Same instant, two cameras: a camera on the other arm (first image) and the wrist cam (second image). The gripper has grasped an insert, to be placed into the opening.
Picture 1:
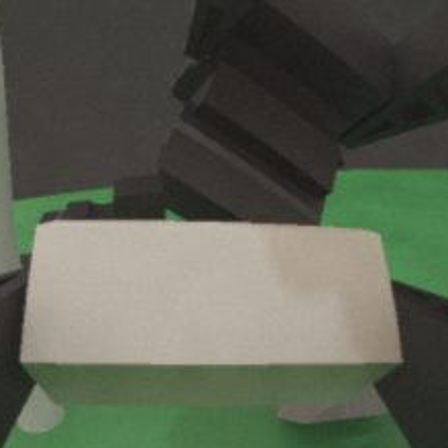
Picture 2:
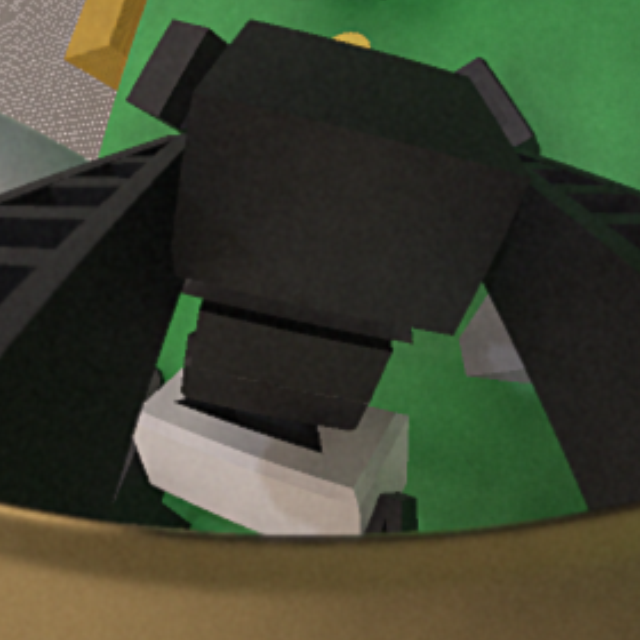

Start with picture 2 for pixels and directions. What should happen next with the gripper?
Swing the insert's tail end 16° to the left and 13° away from the viewer, pivoting on its leading end. Turn it 25° clockwise, as seen from its tail end. Shift the insert 3.5 mm to the left and 3.9 mm away from the viewer. Then push it straight in.
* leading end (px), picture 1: (222, 226)
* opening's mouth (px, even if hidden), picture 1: (197, 257)
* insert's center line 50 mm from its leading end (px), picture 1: (278, 78)
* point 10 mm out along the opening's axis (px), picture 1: (195, 215)
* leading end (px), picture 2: (270, 396)
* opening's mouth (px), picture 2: (256, 410)
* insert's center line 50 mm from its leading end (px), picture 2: (329, 200)
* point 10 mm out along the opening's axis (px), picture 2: (250, 376)
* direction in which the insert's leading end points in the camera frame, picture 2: [-0.24, 0.83, 0.50]
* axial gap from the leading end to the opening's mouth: 6.8 mm
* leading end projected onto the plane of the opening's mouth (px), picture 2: (274, 419)
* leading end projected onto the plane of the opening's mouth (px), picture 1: (224, 255)
